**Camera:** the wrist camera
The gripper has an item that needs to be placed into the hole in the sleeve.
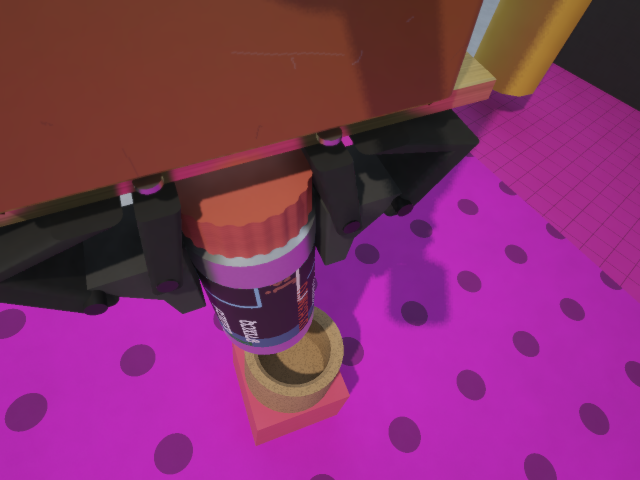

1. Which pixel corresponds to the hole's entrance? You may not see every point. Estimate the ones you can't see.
(294, 345)

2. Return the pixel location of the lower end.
(267, 311)

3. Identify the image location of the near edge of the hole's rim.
(289, 382)

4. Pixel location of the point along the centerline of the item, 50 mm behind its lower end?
(252, 234)

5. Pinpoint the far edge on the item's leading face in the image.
(274, 275)

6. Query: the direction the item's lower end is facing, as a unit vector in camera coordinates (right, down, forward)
[-0.02, 0.57, 0.82]

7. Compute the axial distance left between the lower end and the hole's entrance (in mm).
45.9 mm

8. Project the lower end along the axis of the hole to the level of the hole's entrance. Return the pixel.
(263, 356)

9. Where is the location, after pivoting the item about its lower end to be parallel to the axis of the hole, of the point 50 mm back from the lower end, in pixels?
(276, 228)

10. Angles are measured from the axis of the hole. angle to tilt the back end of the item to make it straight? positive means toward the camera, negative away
-4°

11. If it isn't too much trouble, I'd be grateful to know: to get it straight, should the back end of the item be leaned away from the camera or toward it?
Away

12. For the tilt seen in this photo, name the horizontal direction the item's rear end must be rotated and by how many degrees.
Right, 7°

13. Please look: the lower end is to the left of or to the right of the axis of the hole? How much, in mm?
Left, 13.8 mm

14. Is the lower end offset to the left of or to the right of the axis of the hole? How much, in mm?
Left, 13.8 mm

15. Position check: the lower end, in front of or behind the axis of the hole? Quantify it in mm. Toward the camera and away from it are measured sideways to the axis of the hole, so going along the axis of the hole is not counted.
In front, 7.8 mm

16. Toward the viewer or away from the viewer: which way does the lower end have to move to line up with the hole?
Away

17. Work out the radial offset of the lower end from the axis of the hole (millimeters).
15.8 mm
